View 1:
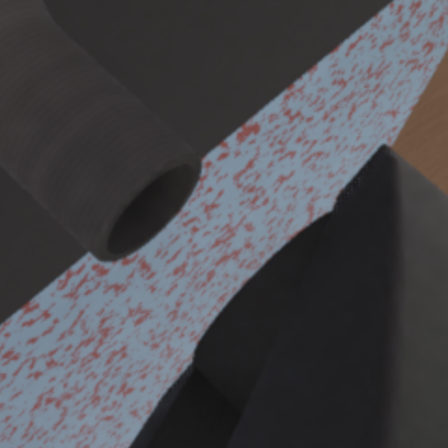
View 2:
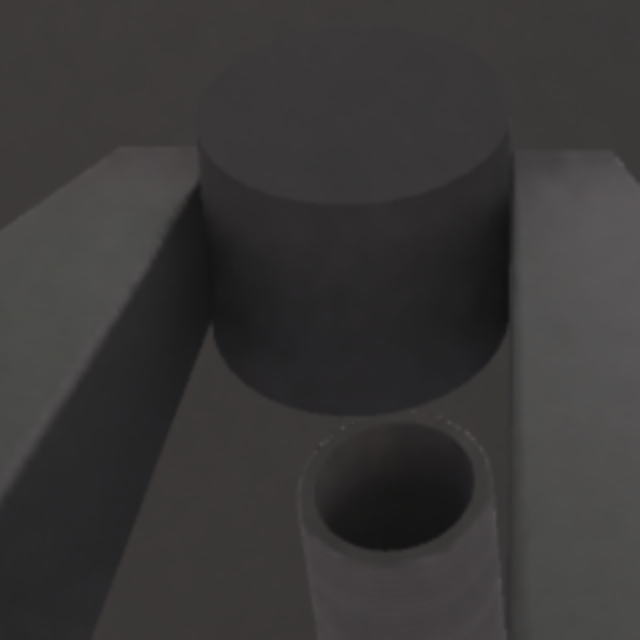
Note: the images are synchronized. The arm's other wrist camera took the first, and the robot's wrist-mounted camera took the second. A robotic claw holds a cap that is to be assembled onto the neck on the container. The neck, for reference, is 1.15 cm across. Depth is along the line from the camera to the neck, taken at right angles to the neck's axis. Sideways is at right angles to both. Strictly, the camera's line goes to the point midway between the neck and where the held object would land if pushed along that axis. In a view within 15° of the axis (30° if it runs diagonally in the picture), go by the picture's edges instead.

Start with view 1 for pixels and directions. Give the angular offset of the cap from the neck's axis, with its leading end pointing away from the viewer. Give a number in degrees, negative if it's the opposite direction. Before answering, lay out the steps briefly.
If it were straight, the cap would be seen about 76° from end-on
It's seen about 81° from end-on
Its back end leans 81 - 76 = 5° away from the viewer, so its leading end points toward the viewer
So: -5
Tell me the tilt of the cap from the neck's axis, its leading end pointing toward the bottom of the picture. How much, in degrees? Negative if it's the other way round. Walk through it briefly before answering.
Leading end at [268, 284]
10 mm back along its center line: [356, 373]
If it were straight, that would be at [359, 369]
The difference has a component of 4.4 px toward the bottom of the picture
At about 13.05 px/mm, that's 4.4 / 13.05 = 0.3 mm
Its back end leans asin(0.3 / 10) = 2° that way, so its leading end points toward the top of the picture
So: -2
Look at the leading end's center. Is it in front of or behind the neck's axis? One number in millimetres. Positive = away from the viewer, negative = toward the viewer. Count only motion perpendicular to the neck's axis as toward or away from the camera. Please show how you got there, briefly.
View 1: leading end at [268, 284], neck at [152, 209]
View 2: leading end at [362, 313], neck at [394, 484]
Let g be the gap along the axis, d the offset away from view 1's camera, and s the offset downward in view 1
s ≈ -2.0 mm
In view 1 it looks 10.9 mm out along the axis: 0.94 g + 0.34 d = 10.9
In view 2 it looks -0.7 mm across the axis (right is positive): 0.47 d + 0.88 s = -0.7
Solving: g = 10.8 mm, d = 2.3 mm
So: 2.3
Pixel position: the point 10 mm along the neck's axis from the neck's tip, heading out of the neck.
[239, 291]
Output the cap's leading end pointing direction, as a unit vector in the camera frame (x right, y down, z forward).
[-0.72, -0.66, 0.22]
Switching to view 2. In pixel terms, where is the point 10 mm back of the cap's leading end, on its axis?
[356, 169]
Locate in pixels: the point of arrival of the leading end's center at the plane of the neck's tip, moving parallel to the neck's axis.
[378, 448]
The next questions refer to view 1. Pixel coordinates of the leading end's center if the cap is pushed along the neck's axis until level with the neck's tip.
[175, 198]
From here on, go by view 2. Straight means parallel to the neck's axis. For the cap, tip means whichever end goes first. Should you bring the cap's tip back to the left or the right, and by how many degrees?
The right, 4°
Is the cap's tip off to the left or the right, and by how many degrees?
The left, 4°
